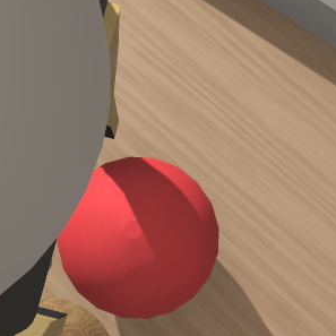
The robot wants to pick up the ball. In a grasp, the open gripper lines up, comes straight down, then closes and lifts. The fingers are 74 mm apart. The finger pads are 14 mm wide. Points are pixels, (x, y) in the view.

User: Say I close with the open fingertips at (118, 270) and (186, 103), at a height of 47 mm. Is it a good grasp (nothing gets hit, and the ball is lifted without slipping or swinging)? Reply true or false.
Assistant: false
